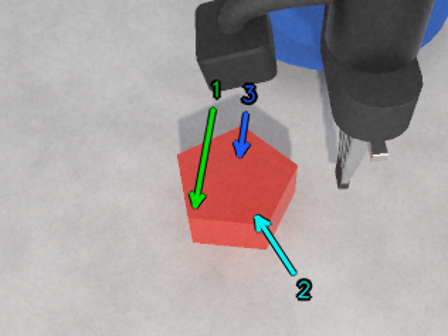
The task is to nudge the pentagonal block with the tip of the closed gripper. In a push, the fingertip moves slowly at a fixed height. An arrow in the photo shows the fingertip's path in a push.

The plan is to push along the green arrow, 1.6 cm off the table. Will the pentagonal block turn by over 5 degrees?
Yes
